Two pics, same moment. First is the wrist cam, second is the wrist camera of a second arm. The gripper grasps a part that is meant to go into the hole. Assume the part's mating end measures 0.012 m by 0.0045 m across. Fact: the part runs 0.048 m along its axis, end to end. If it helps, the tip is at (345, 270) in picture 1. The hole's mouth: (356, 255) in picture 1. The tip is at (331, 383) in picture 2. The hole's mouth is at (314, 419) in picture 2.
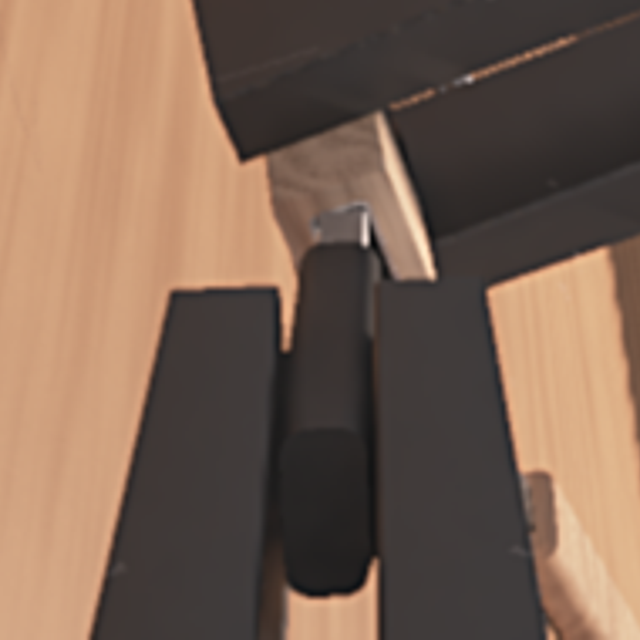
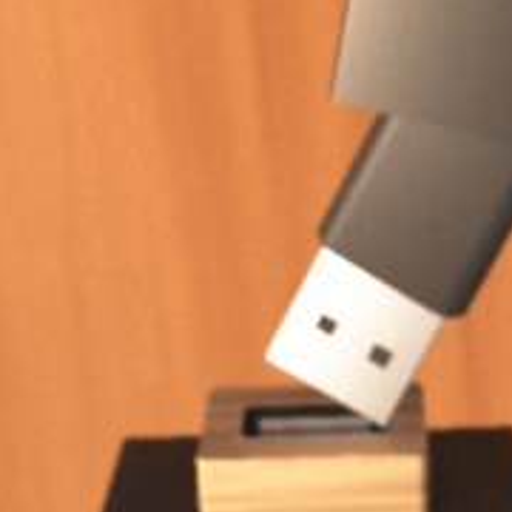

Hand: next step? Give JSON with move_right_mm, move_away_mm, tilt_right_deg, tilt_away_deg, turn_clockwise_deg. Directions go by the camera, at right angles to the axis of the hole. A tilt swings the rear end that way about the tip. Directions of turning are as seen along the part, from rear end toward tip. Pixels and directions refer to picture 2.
{"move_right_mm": -1.6, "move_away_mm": -1.0, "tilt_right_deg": -28, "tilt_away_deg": 1, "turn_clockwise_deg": -16}
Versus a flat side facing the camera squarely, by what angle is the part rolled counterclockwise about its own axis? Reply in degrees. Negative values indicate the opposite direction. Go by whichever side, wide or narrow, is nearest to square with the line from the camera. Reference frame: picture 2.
-3
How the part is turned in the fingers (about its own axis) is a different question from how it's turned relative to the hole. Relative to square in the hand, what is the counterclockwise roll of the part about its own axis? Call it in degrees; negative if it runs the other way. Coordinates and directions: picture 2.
0
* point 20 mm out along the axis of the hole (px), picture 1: (385, 421)
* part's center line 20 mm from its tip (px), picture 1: (338, 354)
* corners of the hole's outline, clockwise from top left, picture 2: (243, 406), (386, 401), (387, 433), (239, 438)
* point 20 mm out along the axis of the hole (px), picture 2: (305, 210)
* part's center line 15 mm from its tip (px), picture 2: (407, 243)
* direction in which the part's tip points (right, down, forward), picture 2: [-0.44, 0.86, 0.26]
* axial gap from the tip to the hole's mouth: 2.9 mm
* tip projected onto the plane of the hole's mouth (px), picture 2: (332, 412)
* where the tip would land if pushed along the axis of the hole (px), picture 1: (341, 247)
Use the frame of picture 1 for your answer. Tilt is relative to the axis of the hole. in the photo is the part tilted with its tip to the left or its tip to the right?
right
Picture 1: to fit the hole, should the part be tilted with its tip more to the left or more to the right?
left
